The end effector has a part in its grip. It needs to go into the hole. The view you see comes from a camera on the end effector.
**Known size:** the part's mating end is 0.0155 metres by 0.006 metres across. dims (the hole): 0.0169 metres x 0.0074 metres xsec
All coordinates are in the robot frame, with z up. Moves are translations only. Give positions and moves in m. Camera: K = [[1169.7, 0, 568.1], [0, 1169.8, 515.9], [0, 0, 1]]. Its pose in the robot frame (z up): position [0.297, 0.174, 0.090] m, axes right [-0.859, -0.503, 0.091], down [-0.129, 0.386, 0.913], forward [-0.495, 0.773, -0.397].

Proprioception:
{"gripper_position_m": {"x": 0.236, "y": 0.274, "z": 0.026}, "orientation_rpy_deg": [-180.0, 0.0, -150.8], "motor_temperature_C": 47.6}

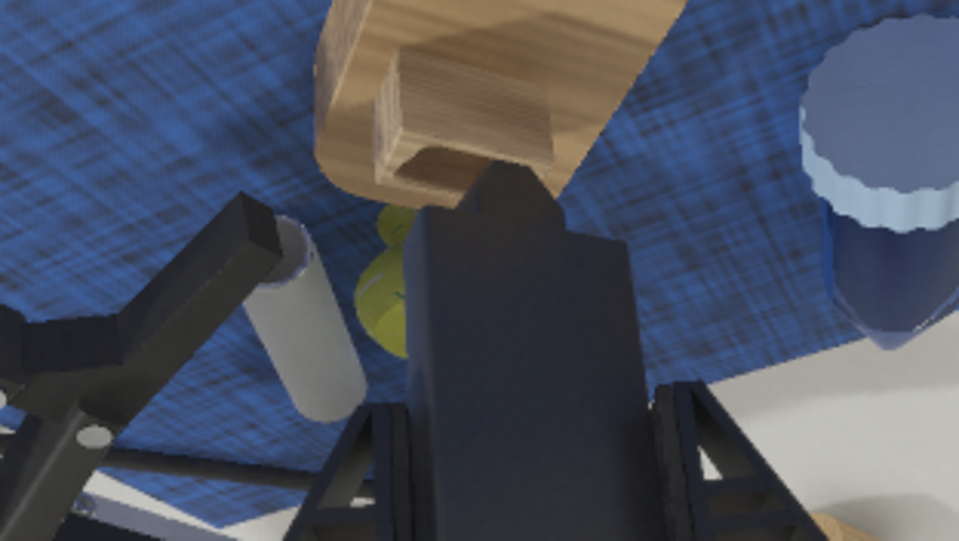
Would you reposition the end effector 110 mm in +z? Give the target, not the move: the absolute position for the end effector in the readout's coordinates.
{"x": 0.236, "y": 0.274, "z": 0.136}
